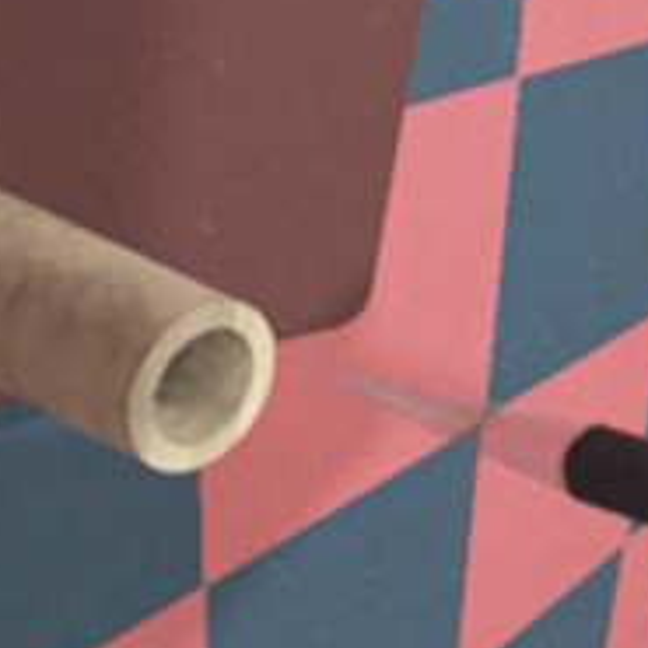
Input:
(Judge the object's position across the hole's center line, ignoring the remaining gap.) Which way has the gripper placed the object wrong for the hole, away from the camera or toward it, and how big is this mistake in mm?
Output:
Away from the camera, 11 mm.
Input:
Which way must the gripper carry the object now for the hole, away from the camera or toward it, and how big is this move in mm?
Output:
Toward the camera, 11 mm.
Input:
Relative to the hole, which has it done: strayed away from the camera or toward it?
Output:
away
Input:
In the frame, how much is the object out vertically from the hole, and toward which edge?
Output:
4 mm, toward the top edge
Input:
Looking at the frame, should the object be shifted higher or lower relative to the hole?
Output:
Lower
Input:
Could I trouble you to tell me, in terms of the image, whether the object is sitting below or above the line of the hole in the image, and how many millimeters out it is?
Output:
Above, 4 mm
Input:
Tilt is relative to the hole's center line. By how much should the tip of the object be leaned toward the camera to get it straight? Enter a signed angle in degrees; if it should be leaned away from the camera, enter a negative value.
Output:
6.0°
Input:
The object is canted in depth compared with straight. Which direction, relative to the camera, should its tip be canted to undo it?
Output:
Toward the camera
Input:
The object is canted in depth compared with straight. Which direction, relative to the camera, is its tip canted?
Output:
Away from the camera
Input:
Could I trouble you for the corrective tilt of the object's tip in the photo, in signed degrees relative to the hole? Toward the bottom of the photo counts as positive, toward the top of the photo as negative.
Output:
-5.5°
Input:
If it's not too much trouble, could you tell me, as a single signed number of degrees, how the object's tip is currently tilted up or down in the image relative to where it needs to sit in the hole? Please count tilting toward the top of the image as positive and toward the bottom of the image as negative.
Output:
-5.5°
